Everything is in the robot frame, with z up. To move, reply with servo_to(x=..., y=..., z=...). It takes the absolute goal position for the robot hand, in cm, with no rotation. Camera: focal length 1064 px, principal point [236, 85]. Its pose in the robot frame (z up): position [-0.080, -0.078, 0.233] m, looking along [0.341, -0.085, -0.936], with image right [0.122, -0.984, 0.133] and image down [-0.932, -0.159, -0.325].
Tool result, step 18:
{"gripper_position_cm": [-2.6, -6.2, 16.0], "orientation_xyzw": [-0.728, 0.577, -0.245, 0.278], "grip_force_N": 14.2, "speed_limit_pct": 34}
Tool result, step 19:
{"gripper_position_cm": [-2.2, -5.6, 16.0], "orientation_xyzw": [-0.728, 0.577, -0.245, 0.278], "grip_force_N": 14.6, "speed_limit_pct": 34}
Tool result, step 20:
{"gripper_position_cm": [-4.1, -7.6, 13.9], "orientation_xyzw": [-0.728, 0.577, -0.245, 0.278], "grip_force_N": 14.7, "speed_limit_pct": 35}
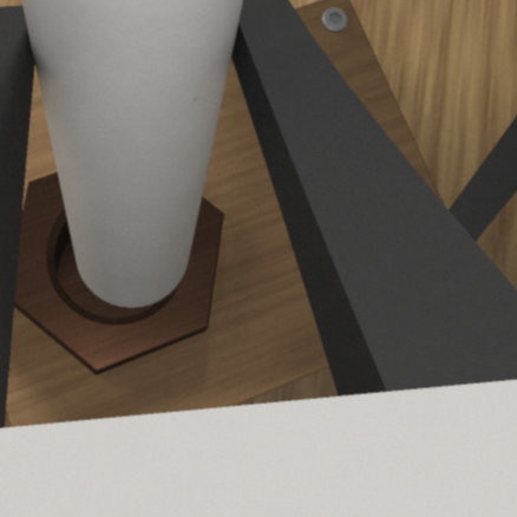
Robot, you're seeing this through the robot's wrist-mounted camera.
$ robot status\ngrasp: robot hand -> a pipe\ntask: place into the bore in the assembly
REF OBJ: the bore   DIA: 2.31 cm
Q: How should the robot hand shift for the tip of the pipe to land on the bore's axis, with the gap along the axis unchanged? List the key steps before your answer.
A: Now at [-4.1, -7.6, 13.9]
Move by [0.3, 0.2, 0.0]
x: -4.1 + 0.3 = -3.8
y: -7.6 + 0.2 = -7.4
z: 13.9 + 0.0 = 13.9
=> servo_to(x=-3.8, y=-7.4, z=13.9)
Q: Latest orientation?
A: [-0.728, 0.577, -0.245, 0.278]
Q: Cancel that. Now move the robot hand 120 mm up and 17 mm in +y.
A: servo_to(x=-4.1, y=-5.9, z=25.9)
